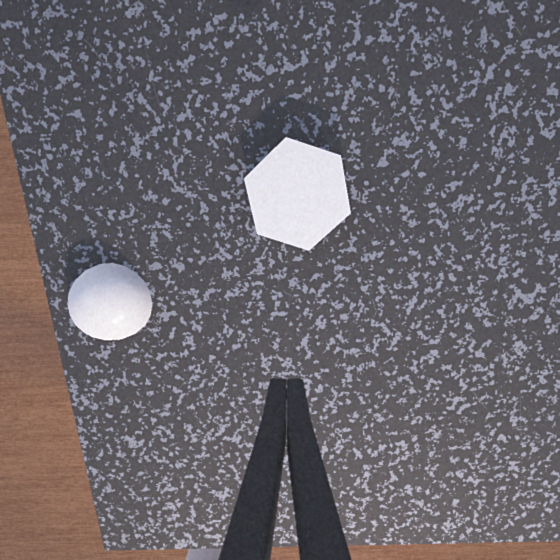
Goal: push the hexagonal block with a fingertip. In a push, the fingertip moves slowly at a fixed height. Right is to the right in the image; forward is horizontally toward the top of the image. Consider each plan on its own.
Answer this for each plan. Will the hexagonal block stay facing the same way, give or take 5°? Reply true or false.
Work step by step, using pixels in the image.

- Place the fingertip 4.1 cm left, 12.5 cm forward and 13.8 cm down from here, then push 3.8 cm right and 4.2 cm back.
Center of mass: [297, 196]
Path: [238, 160] to [284, 212]
Looking along the push, its line passes 1.6 cm right of the center of mass.
Pushing on the right turns it counterclockwise.
Answer: false

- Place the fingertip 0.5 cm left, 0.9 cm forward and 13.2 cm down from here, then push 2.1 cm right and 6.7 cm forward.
Center of mass: [297, 196]
Path: [282, 298] to [307, 220]
Looking along the push, its line passes 1.4 cm right of the center of mass.
Pushing on the right turns it counterclockwise.
Answer: false

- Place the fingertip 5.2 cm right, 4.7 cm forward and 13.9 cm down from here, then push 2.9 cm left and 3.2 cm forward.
Center of mass: [297, 196]
Path: [346, 255] to [314, 218]
Looking along the push, its line passes 0.1 cm left of the center of mass.
That leaves almost no lever to turn it.
Answer: true

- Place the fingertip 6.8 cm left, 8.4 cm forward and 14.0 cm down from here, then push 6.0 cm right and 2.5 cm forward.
Center of mass: [297, 196]
Path: [208, 211] to [278, 181]
Looking along the push, its line passes 1.8 cm left of the center of mass.
Pushing on the left turns it clockwise.
Answer: false

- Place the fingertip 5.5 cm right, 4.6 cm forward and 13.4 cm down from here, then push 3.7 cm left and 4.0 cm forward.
Center of mass: [297, 196]
Path: [351, 256] to [309, 208]
Looking along the push, its line passes 0.1 cm right of the center of mass.
That leaves almost no lever to turn it.
Answer: true
